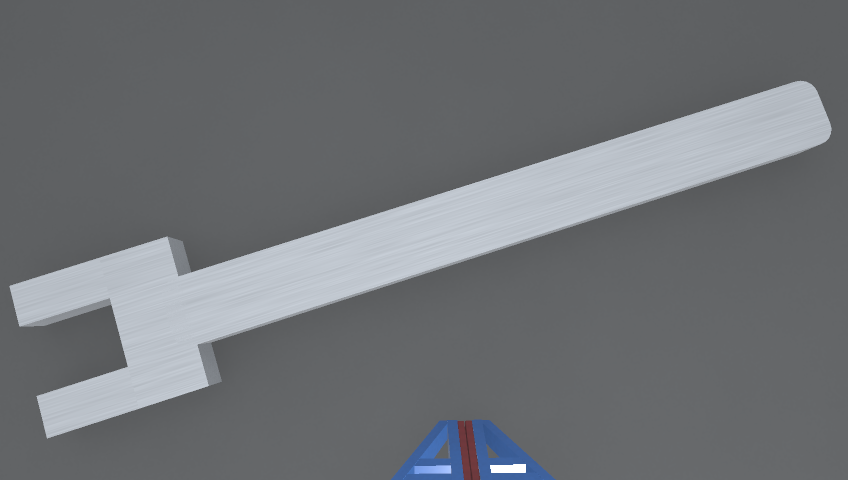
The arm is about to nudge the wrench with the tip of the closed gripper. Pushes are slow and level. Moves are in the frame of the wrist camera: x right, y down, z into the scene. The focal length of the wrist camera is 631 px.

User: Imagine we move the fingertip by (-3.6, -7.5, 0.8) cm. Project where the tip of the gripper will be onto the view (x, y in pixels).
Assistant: (309, 101)

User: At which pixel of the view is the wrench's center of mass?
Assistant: (401, 244)

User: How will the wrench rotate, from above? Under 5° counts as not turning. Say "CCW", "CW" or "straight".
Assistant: CW
